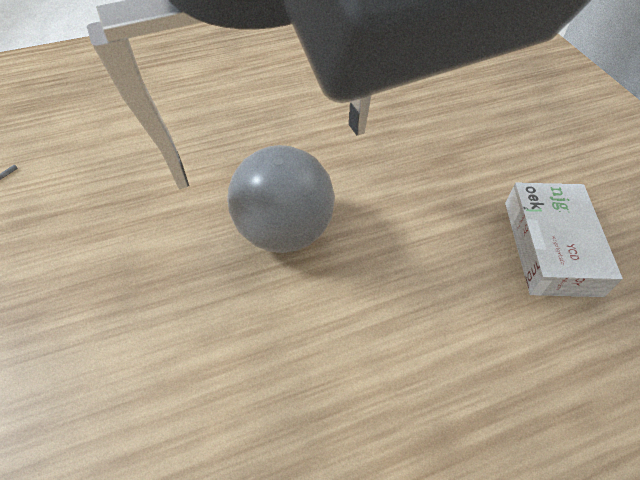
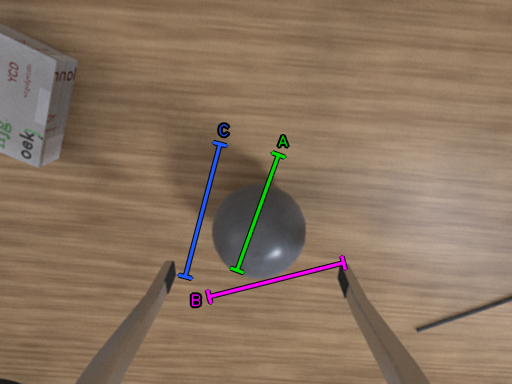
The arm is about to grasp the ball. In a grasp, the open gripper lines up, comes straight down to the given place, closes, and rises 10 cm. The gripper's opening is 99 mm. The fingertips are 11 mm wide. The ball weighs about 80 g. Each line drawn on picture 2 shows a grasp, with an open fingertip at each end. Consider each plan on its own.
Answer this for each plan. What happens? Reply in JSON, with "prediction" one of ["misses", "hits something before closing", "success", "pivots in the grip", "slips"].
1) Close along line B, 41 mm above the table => {"prediction": "misses"}
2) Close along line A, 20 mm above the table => {"prediction": "success"}
